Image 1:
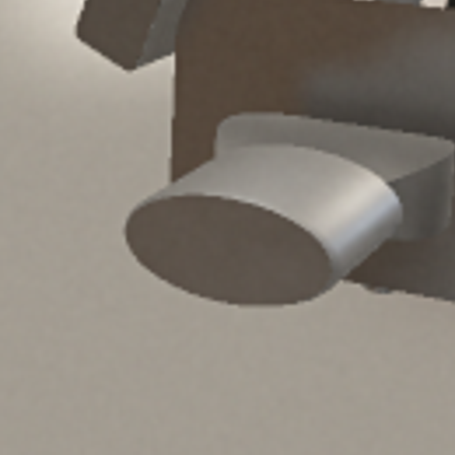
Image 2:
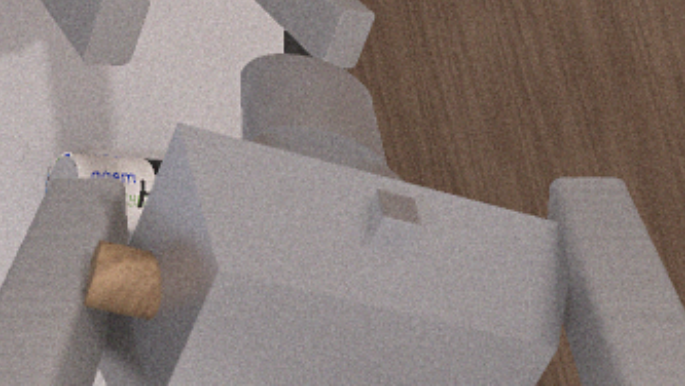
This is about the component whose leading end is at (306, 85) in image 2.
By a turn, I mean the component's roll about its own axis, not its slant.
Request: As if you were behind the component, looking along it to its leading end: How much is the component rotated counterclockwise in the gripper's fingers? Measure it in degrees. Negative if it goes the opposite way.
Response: -22
